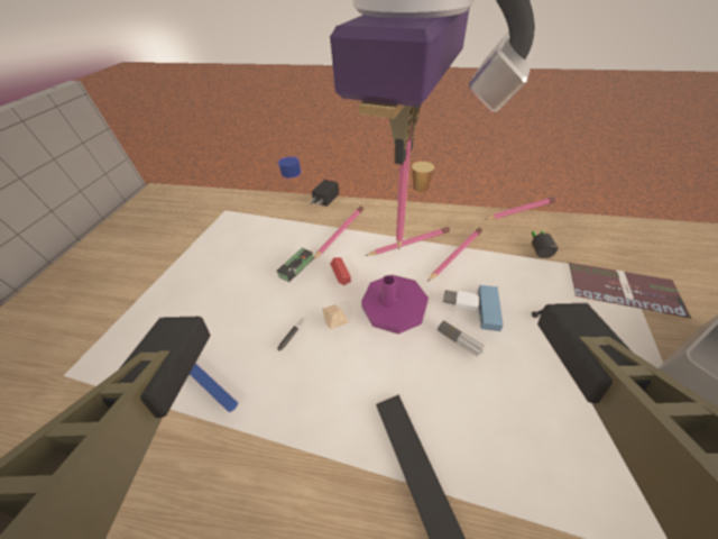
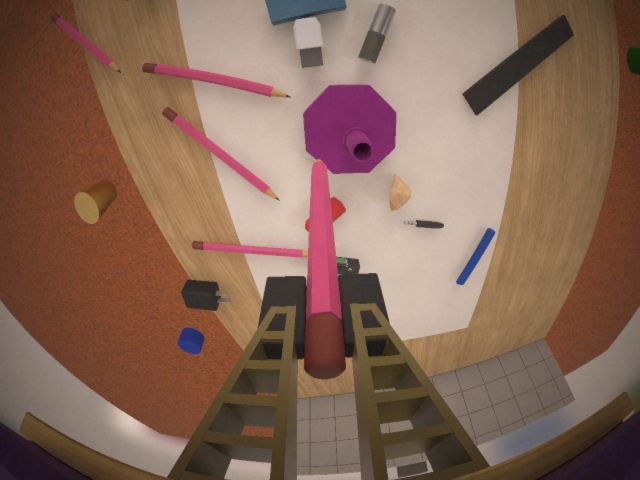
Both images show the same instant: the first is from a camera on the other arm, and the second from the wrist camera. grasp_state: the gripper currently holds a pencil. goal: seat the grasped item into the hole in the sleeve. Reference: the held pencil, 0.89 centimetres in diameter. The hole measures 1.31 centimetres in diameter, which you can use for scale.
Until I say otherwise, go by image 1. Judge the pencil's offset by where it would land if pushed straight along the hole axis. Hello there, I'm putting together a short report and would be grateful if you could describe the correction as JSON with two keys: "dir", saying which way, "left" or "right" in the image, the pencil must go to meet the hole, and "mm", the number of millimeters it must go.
{"dir": "left", "mm": 9.7}
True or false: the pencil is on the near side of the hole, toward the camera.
False
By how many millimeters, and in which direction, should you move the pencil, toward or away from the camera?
29.2 mm toward the camera
